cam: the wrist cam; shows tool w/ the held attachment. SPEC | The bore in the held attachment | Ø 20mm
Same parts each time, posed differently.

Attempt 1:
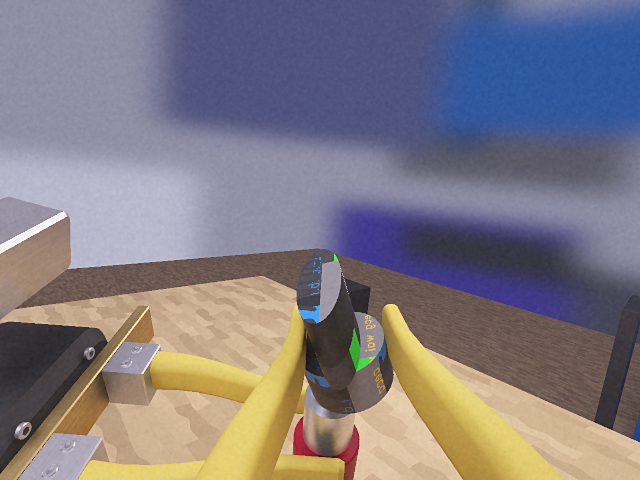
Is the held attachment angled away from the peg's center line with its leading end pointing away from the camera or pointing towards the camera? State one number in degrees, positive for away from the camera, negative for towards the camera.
4
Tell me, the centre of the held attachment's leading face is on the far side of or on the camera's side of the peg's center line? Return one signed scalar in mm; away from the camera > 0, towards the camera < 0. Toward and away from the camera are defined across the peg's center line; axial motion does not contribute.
-2
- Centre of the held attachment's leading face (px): [351, 376]
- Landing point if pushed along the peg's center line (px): [348, 398]

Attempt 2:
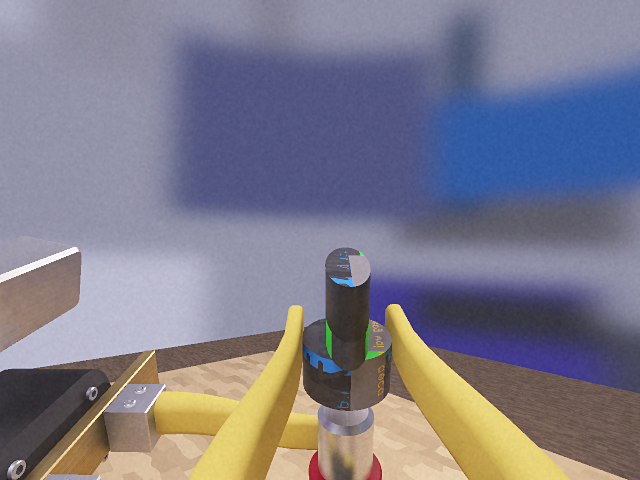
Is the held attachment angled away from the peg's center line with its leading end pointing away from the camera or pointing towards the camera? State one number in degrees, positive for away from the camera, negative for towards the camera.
0
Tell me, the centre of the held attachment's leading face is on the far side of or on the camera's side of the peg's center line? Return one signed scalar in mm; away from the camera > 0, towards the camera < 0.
0
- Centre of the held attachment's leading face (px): [346, 381]
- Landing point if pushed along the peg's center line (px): [345, 409]

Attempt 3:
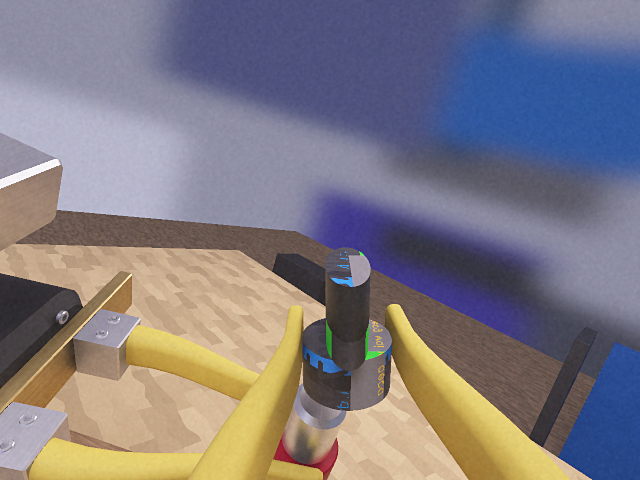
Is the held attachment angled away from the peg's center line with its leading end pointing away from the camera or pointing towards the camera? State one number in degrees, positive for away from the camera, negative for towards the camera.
-9
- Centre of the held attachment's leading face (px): [346, 381]
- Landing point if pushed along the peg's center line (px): [337, 402]

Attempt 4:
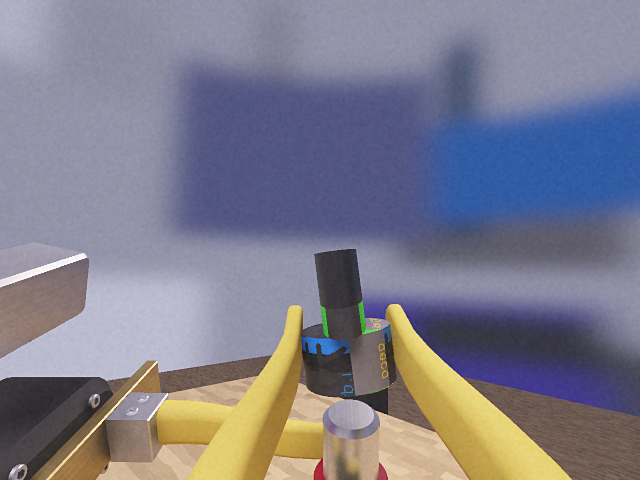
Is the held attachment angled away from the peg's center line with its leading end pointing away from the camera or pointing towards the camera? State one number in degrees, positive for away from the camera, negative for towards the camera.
-13
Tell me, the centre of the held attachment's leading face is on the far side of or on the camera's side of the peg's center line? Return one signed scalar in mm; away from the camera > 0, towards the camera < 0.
-4
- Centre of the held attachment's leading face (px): [351, 379]
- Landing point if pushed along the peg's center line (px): [350, 422]

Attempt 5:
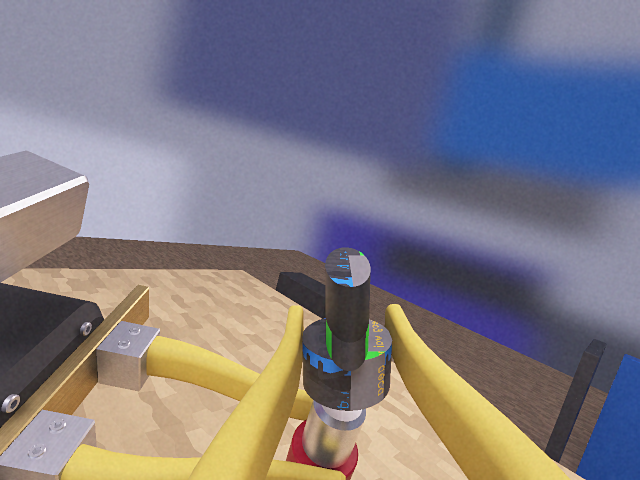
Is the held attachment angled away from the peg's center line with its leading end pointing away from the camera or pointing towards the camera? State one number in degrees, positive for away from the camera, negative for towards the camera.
-7
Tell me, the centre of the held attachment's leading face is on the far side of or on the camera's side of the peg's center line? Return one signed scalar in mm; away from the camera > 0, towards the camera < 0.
-2
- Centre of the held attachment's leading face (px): [346, 381]
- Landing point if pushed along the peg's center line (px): [337, 406]

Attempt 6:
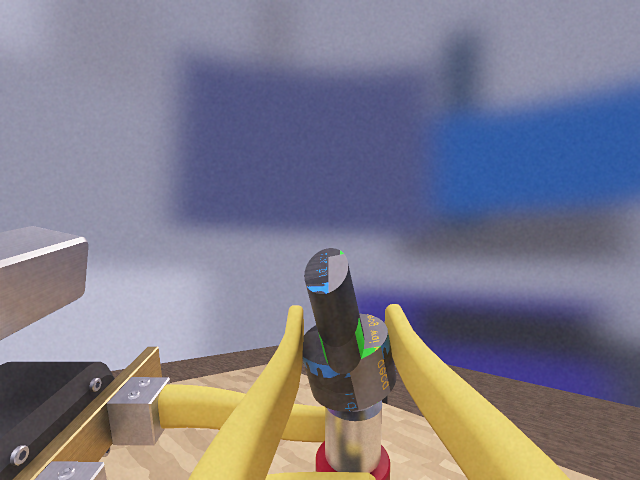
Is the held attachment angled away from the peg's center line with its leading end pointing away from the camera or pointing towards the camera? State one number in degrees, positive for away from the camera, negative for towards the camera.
5
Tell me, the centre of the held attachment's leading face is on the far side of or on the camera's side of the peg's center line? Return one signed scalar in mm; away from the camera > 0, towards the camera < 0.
0
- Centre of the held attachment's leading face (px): [353, 379]
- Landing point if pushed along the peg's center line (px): [353, 395]

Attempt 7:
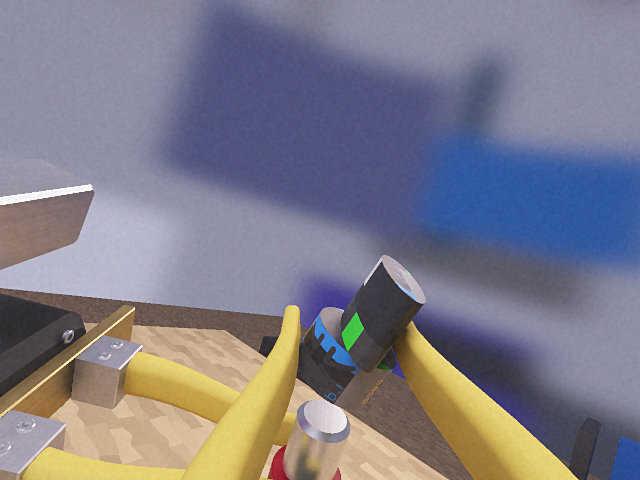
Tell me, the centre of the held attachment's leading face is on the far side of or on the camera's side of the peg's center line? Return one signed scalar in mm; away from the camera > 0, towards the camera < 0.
-1
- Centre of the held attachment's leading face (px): [331, 374]
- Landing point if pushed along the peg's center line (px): [318, 414]

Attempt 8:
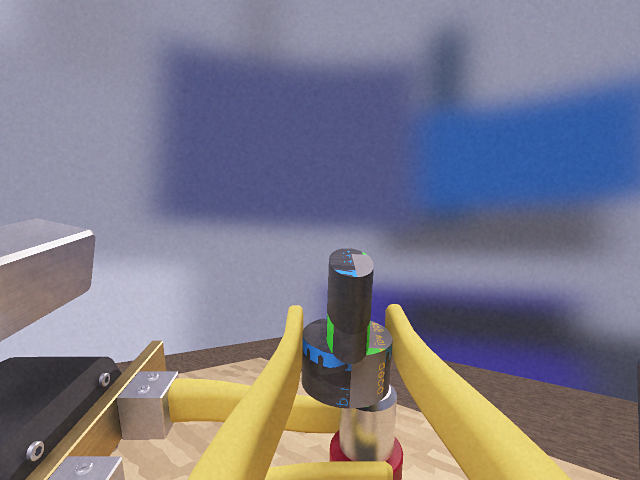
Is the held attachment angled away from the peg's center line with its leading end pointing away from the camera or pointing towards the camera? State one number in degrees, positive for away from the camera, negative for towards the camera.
-3
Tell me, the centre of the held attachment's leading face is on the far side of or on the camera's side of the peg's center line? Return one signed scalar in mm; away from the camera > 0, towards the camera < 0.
-5
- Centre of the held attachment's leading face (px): [344, 381]
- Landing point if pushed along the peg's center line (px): [344, 395]
